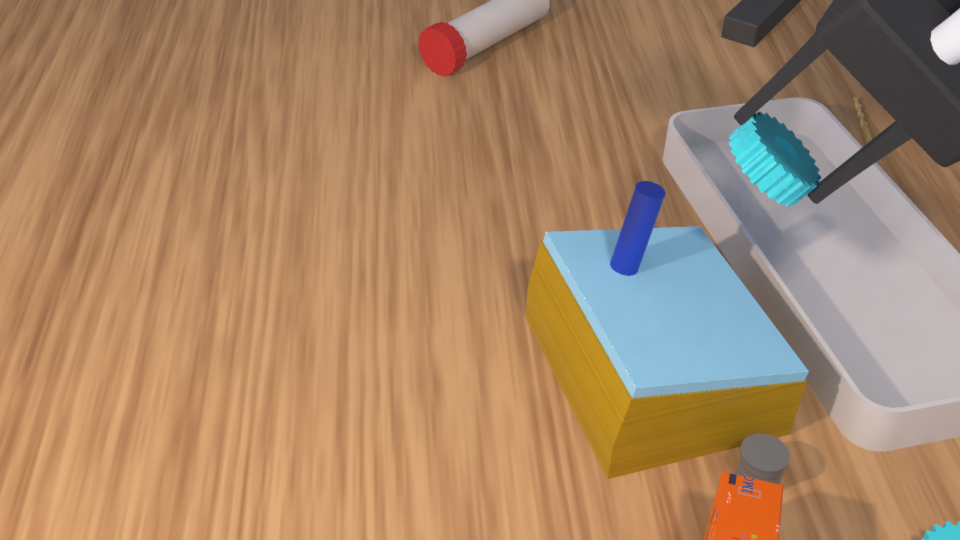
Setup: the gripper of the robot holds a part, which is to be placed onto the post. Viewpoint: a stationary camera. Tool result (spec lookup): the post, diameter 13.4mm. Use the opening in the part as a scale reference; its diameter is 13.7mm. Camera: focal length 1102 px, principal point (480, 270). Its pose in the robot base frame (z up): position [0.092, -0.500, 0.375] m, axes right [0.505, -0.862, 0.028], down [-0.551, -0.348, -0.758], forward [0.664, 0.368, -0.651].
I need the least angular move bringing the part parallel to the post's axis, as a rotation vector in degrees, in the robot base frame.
[-25, -7, 2]
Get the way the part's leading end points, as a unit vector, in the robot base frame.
[-0.23, 0.52, -0.82]
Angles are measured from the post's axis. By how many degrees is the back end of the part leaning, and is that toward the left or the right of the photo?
26°, toward the right.
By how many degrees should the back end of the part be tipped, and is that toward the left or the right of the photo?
26°, toward the left.
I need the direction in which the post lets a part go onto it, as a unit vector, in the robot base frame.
[-0.13, 0.11, -0.99]
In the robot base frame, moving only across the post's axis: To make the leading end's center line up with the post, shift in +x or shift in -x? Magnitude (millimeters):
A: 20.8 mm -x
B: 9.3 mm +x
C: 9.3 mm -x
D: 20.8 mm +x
A
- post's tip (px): (650, 189)
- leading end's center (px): (763, 168)
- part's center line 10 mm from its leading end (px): (780, 153)
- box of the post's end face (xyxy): [635, 180, 665, 198]
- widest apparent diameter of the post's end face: 31 px
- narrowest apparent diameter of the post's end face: 16 px
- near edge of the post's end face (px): (647, 196)
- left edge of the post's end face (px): (636, 184)
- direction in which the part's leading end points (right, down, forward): [-0.59, 0.57, 0.57]
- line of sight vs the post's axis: 60 degrees
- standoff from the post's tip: 20.1 mm
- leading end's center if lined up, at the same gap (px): (664, 150)
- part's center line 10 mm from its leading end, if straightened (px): (771, 148)
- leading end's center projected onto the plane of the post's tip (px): (747, 206)
